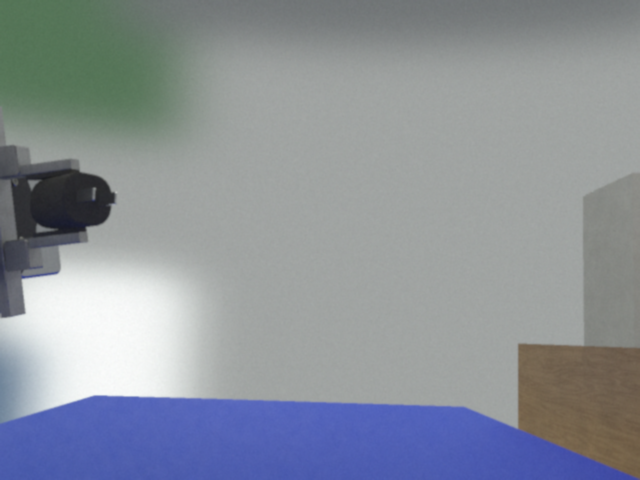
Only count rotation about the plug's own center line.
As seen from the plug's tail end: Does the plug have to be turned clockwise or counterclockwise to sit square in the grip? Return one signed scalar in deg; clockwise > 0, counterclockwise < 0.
11
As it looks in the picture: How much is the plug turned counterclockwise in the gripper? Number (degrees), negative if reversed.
-11
